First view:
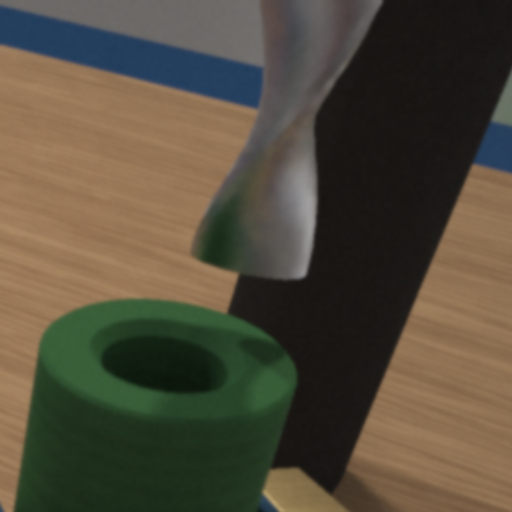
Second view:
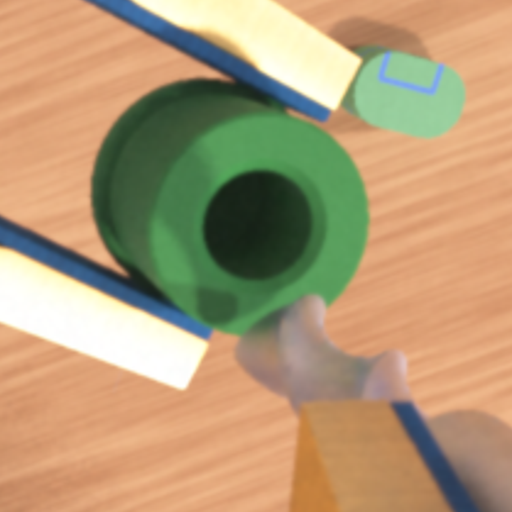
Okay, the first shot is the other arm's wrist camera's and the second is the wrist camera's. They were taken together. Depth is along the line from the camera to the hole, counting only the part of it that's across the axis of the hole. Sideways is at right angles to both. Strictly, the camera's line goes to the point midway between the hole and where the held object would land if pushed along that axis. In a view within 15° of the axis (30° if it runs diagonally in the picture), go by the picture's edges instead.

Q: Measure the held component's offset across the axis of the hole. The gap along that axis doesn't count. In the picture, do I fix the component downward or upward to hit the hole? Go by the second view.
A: Fix it upward in the picture.

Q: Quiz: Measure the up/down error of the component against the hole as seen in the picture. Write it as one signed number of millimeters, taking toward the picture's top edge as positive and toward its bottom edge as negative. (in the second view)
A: -10.0 mm

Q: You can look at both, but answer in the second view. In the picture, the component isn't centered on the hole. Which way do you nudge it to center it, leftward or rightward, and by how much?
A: Leftward, 1.0 mm

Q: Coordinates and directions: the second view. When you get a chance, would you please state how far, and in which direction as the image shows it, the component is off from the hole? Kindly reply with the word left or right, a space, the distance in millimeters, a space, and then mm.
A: right 1.0 mm
